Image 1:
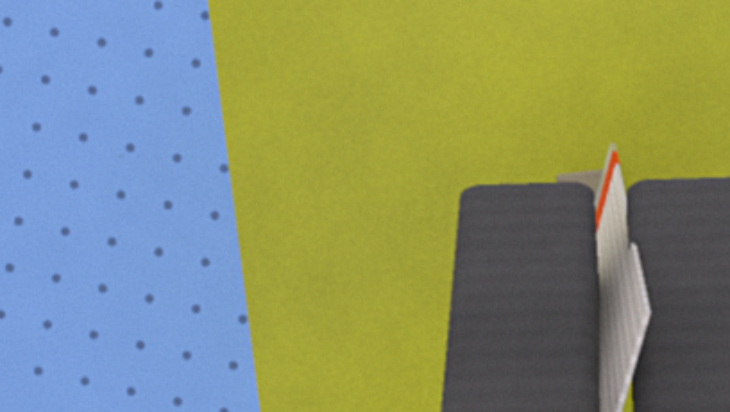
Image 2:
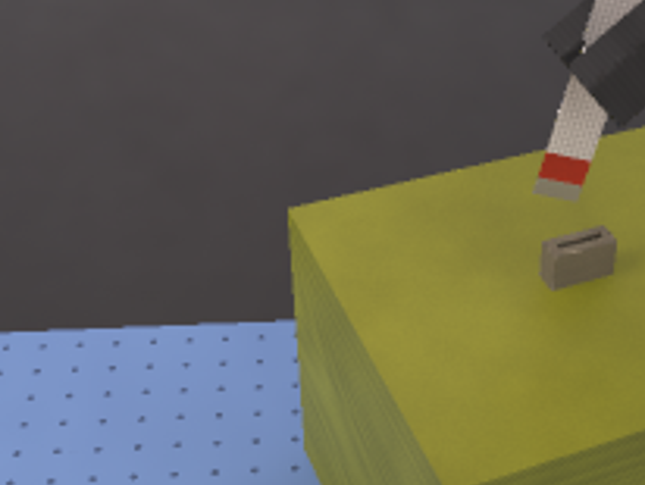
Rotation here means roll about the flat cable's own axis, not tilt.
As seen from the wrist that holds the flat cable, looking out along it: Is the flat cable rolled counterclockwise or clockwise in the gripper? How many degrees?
16 degrees clockwise
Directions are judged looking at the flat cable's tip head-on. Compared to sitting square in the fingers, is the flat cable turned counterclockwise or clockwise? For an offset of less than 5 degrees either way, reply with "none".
counterclockwise
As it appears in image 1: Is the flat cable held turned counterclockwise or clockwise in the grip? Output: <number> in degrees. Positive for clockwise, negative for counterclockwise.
16
